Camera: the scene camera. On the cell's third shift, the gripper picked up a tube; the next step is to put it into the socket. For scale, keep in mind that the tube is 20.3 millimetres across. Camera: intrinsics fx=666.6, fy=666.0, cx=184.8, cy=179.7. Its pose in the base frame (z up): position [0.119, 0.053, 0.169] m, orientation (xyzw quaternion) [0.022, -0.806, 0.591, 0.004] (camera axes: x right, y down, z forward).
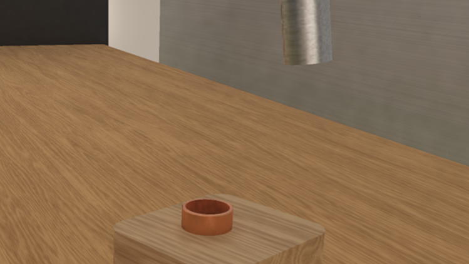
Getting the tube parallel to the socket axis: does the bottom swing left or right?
Left
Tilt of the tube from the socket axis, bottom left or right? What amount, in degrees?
8 deg right
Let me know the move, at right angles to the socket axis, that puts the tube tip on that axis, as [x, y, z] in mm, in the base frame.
[39.9, -18.7, 0.0]
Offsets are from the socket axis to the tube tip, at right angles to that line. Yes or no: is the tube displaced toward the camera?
Yes
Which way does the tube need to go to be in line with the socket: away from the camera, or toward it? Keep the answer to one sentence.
It needs to go away from the camera.
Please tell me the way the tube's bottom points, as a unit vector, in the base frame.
[-0.14, 0.04, -0.99]
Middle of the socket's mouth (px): (207, 206)
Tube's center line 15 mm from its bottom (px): (305, 26)
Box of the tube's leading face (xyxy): [284, 58, 332, 65]
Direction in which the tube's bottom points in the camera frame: [0.11, 0.96, 0.26]
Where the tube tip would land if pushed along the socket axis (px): (293, 223)
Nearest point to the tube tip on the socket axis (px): (214, 53)
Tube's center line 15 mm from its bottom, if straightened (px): (311, 26)
